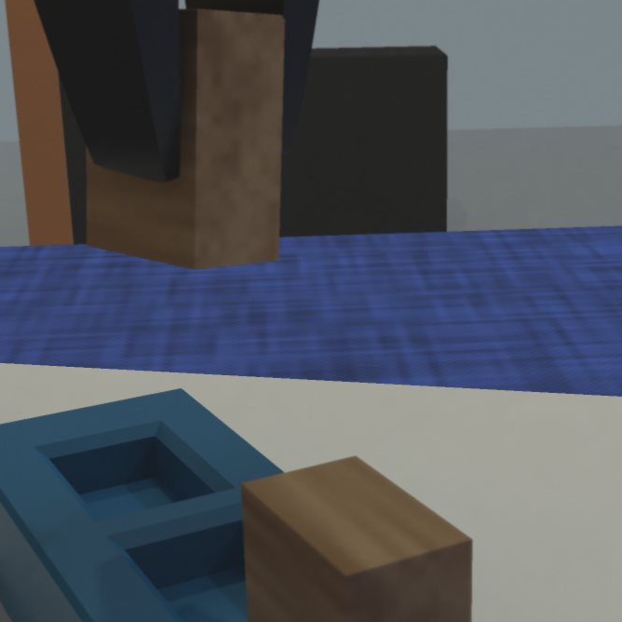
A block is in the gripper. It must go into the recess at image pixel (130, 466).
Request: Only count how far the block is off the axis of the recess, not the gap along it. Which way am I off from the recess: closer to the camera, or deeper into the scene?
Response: Closer to the camera.
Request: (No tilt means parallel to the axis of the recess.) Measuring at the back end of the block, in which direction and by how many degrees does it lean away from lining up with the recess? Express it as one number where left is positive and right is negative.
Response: -4°
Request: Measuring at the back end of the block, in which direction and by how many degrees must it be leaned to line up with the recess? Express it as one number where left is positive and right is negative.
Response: +4°
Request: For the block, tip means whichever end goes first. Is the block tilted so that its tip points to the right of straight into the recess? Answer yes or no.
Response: no
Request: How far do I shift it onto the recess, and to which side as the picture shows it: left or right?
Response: 10 mm to the left
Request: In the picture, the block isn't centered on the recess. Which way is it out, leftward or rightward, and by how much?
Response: Rightward, 10 mm
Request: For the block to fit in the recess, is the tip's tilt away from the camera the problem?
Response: No
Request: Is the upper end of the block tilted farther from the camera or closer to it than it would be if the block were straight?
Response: farther
